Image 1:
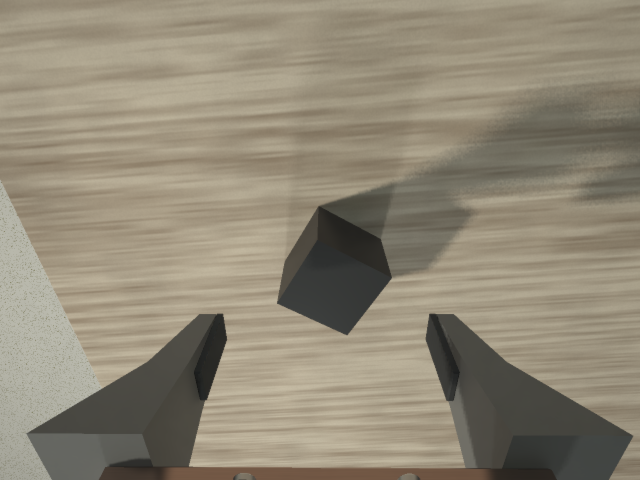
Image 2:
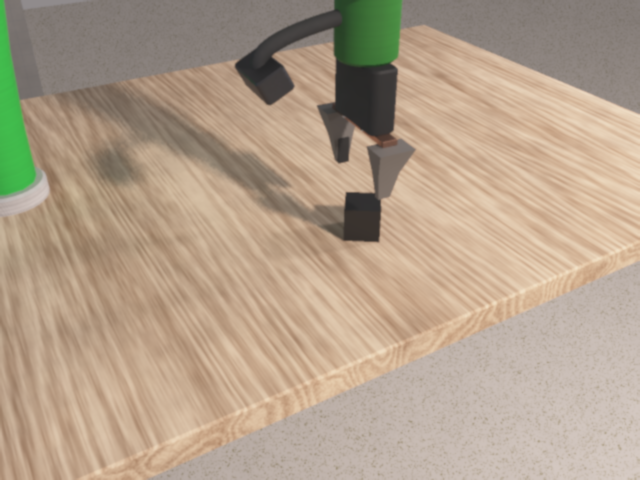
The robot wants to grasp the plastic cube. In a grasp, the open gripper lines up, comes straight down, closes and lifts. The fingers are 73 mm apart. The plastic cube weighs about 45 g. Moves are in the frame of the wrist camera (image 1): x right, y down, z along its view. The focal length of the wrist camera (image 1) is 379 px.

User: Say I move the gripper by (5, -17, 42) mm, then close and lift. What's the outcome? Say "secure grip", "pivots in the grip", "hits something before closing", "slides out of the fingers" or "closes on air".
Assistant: secure grip
